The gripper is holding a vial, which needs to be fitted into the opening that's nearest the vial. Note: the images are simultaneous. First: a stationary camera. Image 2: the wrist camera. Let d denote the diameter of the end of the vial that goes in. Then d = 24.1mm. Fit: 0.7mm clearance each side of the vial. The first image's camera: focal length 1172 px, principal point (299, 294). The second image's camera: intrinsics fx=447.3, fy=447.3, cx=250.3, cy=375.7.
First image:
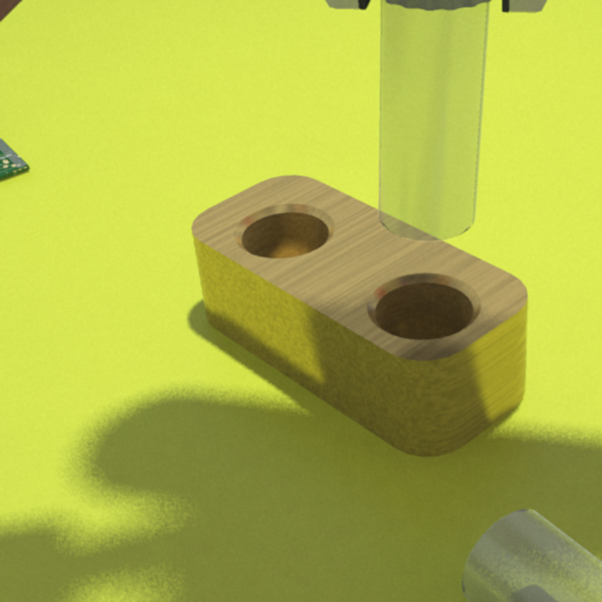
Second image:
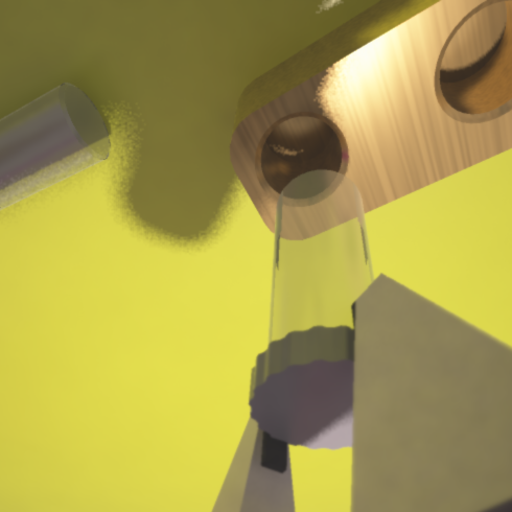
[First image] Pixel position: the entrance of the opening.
(423, 305)
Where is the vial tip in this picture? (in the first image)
(426, 217)
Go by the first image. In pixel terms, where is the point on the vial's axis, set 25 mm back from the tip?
(430, 128)
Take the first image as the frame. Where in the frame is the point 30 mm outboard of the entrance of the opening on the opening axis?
(420, 205)
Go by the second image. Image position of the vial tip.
(318, 209)
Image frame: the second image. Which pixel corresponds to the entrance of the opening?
(301, 163)
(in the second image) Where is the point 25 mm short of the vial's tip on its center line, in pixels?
(321, 265)
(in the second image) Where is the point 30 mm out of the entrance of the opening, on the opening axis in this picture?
(304, 211)
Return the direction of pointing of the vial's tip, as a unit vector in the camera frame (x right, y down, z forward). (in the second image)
[0.07, -0.79, 0.62]
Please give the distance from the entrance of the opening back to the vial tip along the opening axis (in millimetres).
23 mm
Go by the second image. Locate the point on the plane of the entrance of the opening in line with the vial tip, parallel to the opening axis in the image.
(314, 172)
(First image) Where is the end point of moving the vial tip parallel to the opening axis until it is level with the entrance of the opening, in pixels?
(429, 293)
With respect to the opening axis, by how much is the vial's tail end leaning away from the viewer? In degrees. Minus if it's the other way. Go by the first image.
-1
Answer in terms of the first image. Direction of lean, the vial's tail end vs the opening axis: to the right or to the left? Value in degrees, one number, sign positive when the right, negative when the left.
3
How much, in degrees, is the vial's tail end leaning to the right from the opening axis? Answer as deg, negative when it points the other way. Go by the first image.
3
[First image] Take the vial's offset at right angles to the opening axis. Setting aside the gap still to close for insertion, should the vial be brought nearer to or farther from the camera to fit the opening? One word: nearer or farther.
nearer
